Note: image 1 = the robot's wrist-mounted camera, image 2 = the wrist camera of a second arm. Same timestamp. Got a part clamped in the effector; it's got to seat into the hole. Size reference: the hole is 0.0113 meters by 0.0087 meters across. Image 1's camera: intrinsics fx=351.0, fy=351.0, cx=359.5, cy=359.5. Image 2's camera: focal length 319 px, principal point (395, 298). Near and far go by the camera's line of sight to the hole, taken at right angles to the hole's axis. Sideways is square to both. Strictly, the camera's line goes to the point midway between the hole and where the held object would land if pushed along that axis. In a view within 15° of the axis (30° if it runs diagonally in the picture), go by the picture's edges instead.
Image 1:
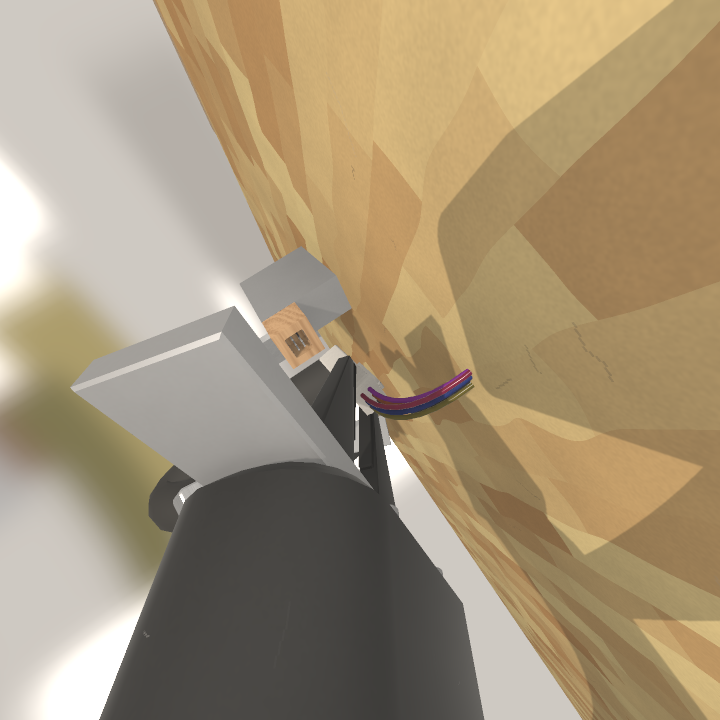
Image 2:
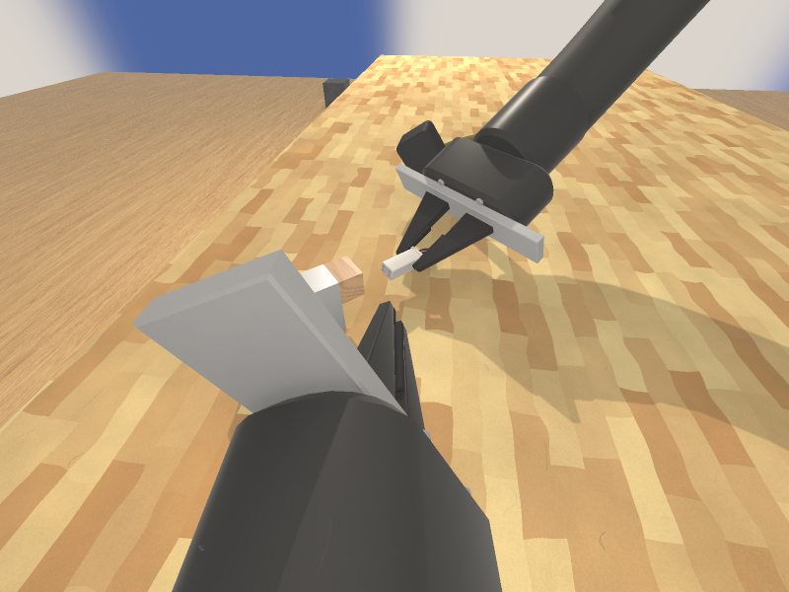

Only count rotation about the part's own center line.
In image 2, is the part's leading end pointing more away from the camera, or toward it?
Toward

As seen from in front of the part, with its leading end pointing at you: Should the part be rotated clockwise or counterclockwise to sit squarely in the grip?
Counterclockwise

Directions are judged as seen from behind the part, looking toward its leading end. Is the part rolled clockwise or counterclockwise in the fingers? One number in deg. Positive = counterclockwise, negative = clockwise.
+7

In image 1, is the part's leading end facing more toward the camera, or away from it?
Away
